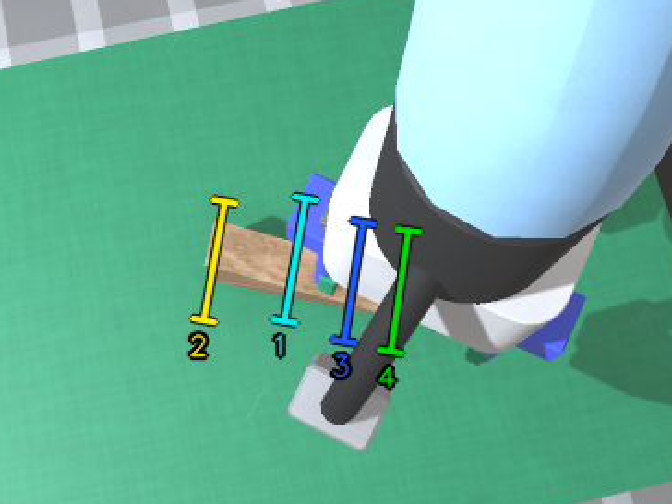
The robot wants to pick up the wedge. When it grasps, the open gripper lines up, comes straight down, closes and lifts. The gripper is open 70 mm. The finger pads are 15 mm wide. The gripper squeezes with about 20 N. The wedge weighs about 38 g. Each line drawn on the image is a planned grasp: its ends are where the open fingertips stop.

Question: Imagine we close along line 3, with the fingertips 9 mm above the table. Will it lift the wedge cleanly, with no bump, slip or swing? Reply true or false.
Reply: true
